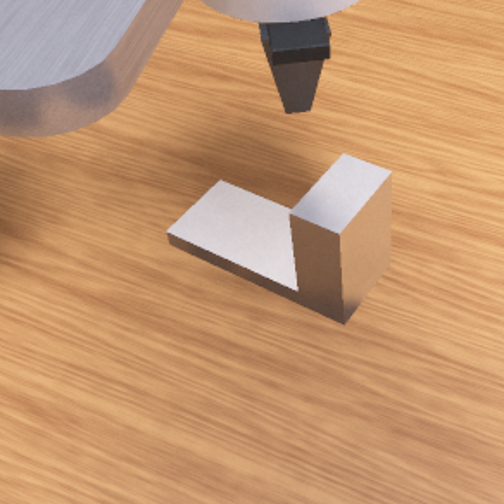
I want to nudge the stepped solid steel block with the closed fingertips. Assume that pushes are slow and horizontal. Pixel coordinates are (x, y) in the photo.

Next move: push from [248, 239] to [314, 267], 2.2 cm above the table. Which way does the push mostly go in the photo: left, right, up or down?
right

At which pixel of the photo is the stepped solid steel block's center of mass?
[313, 239]

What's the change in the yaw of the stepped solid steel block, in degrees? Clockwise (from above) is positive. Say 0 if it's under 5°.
-28
